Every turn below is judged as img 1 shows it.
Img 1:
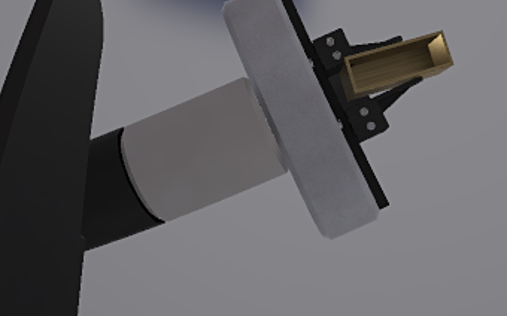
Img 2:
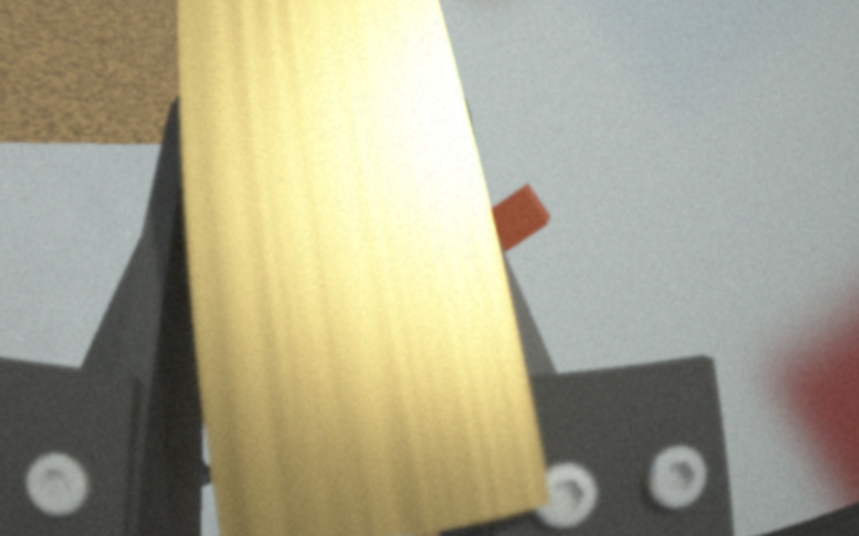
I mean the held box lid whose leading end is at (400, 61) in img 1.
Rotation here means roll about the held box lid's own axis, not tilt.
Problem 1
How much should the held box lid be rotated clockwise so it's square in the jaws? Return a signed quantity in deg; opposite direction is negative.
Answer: -8.5
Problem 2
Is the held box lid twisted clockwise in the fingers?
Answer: yes
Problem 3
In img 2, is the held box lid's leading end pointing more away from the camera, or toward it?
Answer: away
